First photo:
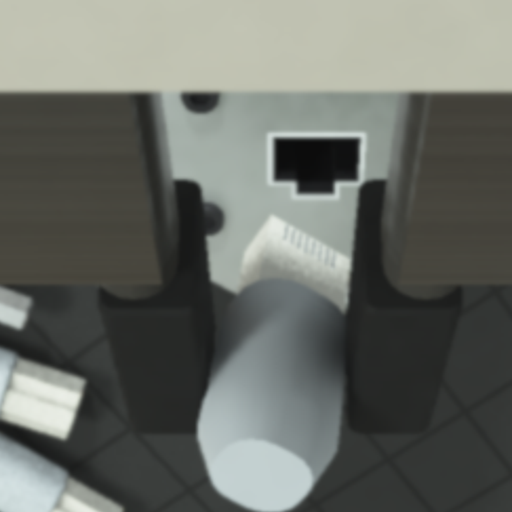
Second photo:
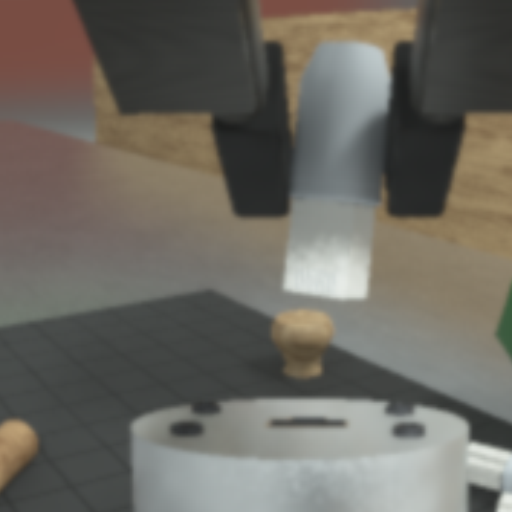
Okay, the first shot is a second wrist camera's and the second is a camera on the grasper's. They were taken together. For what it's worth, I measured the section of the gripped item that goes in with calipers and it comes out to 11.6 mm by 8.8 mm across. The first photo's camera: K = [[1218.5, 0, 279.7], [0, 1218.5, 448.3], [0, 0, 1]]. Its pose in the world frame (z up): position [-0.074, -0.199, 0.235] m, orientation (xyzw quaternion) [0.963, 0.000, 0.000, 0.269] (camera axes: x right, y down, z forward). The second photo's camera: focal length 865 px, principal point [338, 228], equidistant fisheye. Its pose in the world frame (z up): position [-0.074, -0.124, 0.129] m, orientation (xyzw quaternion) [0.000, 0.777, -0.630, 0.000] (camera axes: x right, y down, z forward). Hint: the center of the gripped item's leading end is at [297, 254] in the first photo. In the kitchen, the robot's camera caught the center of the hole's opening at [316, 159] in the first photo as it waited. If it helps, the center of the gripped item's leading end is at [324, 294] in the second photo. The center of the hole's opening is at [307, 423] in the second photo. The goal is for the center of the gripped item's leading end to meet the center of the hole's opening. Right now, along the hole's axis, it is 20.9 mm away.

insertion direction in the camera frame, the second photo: [0.00, 1.00, -0.05]
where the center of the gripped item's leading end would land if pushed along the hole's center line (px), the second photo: [324, 422]
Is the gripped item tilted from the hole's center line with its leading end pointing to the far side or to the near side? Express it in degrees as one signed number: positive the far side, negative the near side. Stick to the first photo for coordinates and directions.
3
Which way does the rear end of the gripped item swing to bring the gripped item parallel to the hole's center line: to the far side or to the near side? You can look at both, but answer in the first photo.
far side
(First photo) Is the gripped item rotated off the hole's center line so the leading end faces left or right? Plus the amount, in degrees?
right, 6°
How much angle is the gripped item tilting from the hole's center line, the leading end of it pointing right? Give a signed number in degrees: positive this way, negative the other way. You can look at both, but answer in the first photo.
6
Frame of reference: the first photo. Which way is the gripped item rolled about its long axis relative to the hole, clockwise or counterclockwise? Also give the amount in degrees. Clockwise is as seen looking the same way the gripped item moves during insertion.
clockwise, 31°
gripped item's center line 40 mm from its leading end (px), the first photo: [261, 475]
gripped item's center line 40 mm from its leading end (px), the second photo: [350, 50]
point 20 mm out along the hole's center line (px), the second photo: [307, 300]
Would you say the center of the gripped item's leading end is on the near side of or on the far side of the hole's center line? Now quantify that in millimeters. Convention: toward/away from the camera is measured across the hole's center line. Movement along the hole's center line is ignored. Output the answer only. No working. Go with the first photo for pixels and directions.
far side, 0.5 mm
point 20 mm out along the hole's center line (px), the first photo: [319, 246]
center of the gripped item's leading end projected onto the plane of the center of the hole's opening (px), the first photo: [296, 163]
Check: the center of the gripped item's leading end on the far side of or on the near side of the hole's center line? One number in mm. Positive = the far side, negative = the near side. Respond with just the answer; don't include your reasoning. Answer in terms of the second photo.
0.5
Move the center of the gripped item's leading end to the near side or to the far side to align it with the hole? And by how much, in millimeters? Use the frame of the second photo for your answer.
near side, 0.5 mm
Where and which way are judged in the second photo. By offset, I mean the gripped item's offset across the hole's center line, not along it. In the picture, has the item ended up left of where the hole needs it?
No
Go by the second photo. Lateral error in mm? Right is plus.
2.8 mm
